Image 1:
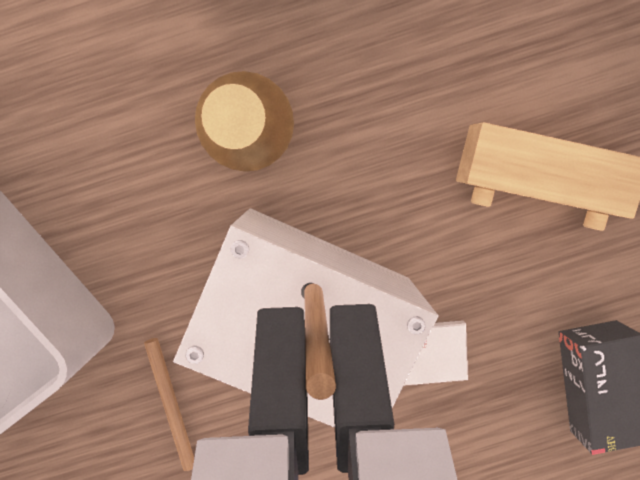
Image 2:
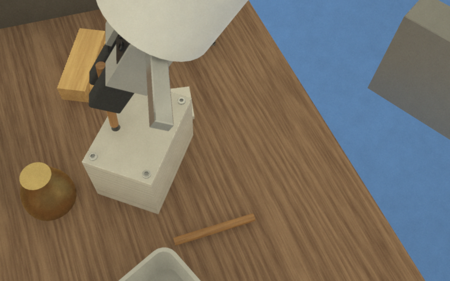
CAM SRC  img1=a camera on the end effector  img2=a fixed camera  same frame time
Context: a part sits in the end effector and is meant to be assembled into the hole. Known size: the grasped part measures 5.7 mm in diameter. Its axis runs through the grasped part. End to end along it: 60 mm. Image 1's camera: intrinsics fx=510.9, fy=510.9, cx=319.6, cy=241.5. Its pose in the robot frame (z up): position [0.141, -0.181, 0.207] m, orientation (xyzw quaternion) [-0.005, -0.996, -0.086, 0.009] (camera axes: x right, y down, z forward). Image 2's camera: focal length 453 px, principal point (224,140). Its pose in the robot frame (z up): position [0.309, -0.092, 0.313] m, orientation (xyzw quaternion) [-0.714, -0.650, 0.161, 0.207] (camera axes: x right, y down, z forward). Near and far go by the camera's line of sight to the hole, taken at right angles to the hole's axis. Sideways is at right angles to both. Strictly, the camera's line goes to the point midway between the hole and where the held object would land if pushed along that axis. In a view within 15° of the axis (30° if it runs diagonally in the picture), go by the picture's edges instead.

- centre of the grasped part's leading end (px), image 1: (313,292)
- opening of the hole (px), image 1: (310,291)
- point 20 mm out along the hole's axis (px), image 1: (310,311)
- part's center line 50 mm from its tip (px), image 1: (319,364)
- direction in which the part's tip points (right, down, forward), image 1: [-0.04, -0.21, 0.98]
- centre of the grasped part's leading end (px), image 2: (114,124)
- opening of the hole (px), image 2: (115,127)
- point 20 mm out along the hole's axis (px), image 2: (110,110)
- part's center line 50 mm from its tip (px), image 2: (103,76)
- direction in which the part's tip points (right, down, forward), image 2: [-0.08, 0.52, 0.85]
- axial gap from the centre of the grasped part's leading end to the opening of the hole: 3 mm
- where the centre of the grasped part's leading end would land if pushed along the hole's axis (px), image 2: (114,126)
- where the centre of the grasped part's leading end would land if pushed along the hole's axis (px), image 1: (313,290)
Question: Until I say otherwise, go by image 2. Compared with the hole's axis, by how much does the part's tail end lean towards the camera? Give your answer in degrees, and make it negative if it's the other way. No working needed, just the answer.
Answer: -0.3
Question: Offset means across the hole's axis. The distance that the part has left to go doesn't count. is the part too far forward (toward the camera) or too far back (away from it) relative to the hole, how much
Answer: too far back, 1 mm
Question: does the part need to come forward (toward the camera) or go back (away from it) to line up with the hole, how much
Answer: forward, 1 mm
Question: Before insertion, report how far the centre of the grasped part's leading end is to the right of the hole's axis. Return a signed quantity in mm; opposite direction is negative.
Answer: 0
